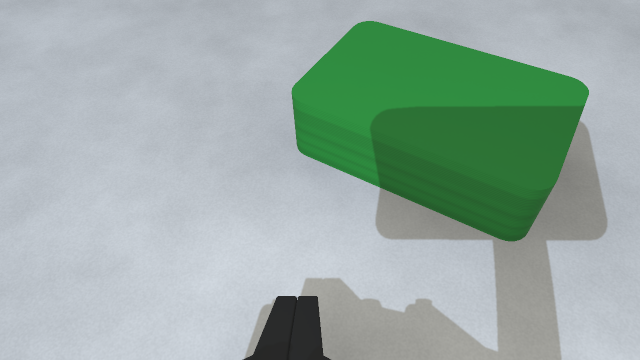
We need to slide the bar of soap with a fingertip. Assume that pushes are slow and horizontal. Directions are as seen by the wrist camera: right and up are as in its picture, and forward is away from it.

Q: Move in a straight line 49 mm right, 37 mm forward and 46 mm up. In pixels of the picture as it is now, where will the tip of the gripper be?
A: [448, 153]

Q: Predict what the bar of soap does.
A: It slides, and turns counterclockwise by about 20° (seen from above).
